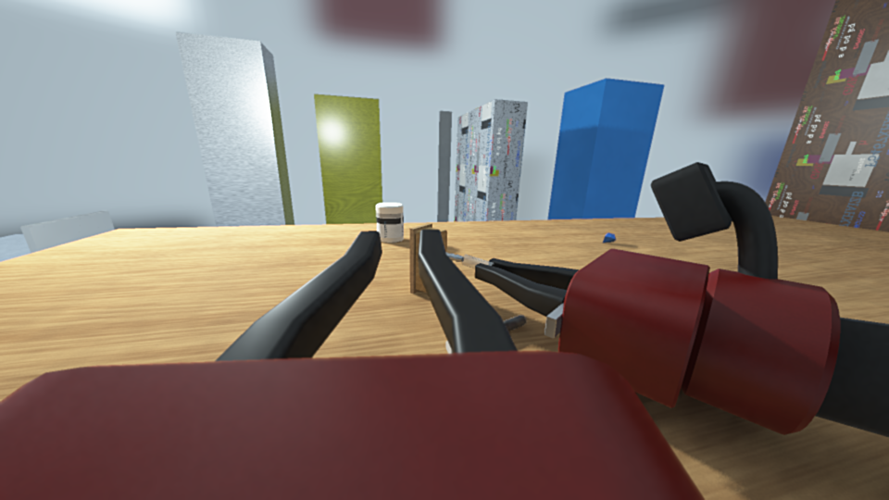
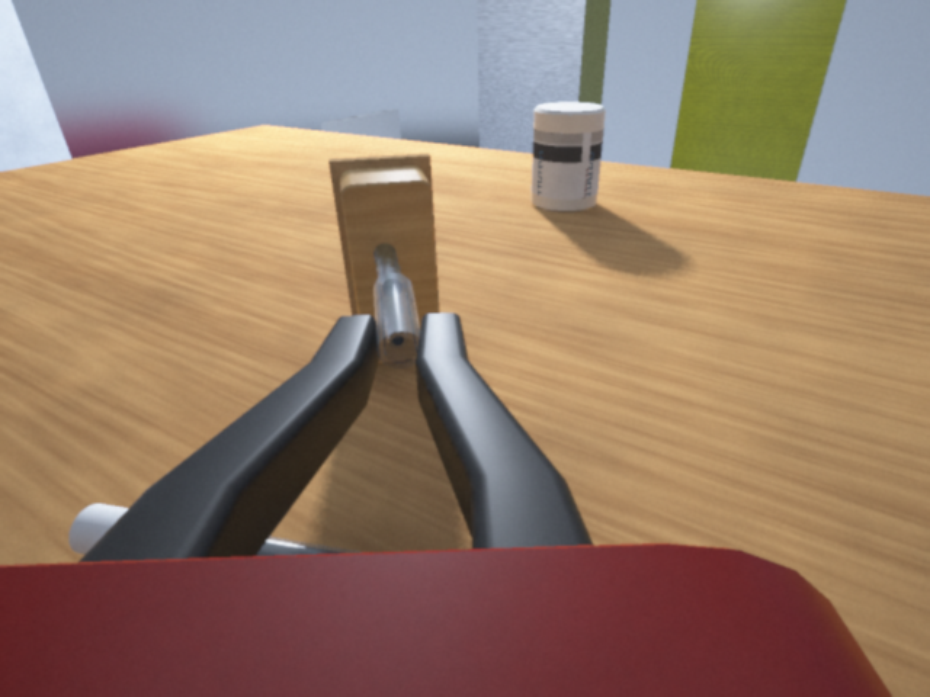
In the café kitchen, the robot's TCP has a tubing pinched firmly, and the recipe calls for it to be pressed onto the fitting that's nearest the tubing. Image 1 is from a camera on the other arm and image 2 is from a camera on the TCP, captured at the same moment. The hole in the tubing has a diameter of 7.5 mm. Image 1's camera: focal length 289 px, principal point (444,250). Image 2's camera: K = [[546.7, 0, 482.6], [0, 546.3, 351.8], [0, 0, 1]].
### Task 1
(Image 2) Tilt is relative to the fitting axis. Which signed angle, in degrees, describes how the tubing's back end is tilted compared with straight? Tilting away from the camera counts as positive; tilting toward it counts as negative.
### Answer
+4°
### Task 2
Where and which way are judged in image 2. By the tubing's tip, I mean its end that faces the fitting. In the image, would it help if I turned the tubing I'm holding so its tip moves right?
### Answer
No
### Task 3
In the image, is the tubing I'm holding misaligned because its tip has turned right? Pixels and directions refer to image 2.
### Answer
Yes
